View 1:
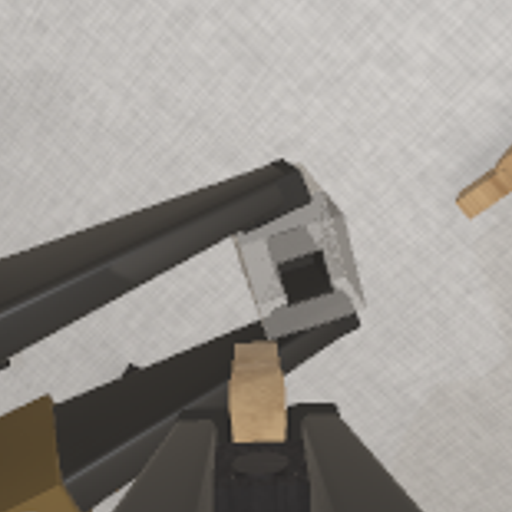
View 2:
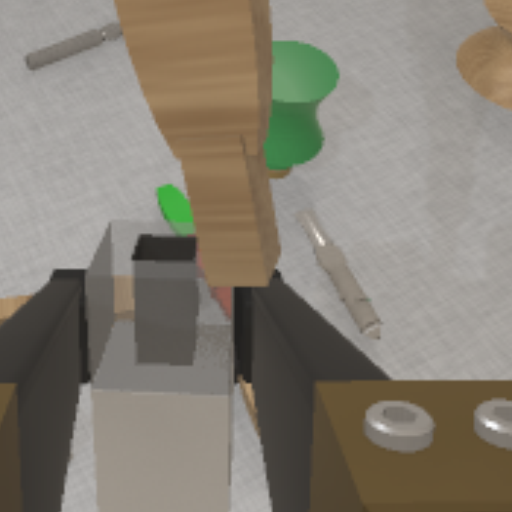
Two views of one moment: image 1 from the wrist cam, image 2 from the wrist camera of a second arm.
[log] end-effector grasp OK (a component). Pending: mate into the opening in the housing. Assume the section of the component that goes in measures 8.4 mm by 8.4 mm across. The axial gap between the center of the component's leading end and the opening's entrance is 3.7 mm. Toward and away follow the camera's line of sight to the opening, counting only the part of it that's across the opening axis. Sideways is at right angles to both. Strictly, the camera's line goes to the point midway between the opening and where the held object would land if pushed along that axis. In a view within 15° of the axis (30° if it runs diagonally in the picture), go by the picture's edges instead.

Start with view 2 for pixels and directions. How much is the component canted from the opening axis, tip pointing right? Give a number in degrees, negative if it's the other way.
10.8
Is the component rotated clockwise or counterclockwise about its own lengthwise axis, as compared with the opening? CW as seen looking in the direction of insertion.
clockwise
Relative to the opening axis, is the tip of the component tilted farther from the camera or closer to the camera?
farther
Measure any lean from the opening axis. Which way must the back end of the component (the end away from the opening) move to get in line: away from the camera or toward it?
Away from the camera
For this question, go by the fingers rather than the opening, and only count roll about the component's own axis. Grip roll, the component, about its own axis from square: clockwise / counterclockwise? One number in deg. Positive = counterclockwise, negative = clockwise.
0.0
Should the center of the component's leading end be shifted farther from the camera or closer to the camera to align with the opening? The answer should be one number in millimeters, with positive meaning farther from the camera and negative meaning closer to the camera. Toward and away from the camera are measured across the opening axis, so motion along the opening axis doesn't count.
15.4
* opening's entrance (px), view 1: (305,278)
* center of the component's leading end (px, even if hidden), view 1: (256,362)
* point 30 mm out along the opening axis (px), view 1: (338,337)
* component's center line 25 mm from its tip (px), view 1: (257,402)
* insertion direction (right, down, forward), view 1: [-0.18, -0.36, 0.92]
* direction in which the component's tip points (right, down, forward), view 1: [-0.06, -0.21, 0.97]
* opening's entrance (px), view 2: (165,247)
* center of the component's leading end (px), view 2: (245,270)
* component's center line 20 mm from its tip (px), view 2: (219,136)
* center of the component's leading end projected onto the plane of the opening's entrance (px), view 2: (245,294)
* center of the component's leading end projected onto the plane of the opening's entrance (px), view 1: (253,354)
